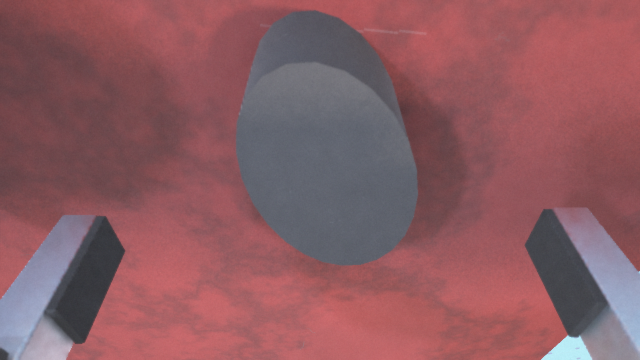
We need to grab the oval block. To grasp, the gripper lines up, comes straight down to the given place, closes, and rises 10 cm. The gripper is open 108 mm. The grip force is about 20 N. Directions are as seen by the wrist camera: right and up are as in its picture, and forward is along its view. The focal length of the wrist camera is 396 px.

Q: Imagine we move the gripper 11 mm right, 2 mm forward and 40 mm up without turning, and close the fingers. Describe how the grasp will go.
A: It's held firmly, and lifts cleanly.
